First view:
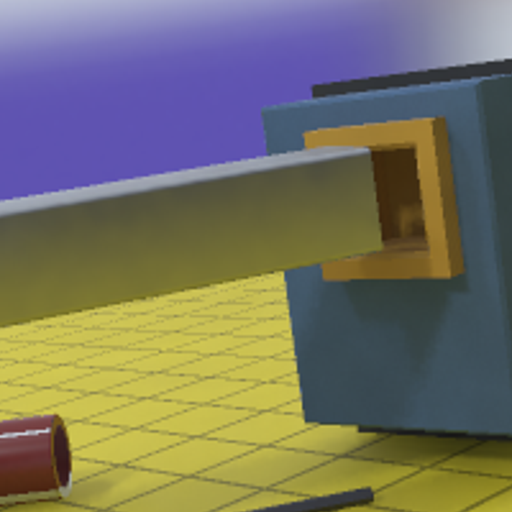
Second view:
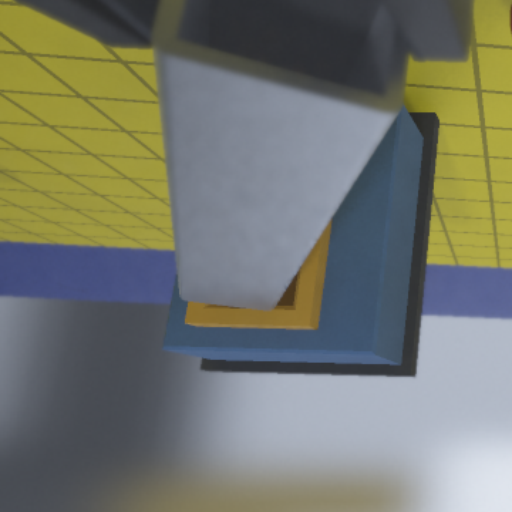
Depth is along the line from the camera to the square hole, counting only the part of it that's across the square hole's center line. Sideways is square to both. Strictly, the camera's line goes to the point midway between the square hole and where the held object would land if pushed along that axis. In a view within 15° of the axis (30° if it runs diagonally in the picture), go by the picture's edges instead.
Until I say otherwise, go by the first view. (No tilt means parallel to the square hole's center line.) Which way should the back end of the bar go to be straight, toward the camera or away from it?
Toward the camera, by 29.7°.
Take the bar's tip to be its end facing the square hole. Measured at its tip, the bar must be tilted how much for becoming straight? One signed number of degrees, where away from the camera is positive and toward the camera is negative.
+29.7°
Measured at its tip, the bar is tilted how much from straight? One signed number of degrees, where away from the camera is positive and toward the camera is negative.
-29.7°
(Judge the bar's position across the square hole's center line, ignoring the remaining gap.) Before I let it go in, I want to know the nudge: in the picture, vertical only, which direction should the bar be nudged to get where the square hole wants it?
Down
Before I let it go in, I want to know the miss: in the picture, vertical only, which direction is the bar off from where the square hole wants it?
Up
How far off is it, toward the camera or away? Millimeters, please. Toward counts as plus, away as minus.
+1.1 mm
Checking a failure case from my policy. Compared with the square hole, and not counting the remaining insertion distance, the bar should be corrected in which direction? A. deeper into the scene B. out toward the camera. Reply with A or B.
A
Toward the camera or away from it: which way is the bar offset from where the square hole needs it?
Toward
